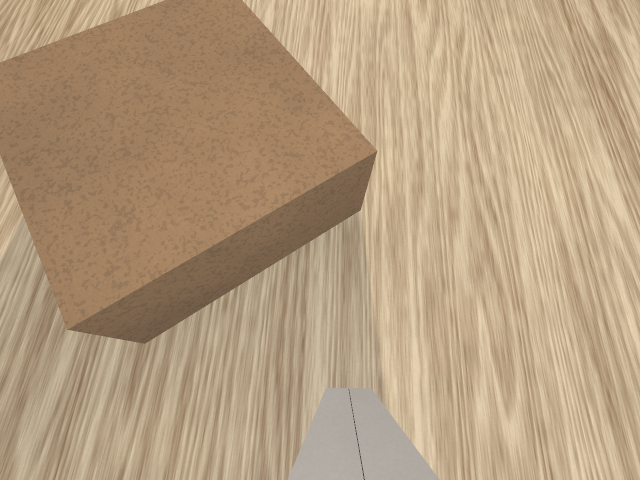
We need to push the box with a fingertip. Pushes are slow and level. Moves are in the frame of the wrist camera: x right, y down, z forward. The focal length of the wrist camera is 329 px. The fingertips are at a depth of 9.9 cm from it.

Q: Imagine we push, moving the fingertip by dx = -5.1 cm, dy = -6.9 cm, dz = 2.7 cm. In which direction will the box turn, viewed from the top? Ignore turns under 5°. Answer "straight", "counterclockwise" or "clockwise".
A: straight

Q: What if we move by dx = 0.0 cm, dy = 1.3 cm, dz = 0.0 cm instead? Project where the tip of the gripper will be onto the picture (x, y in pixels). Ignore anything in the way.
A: (347, 444)
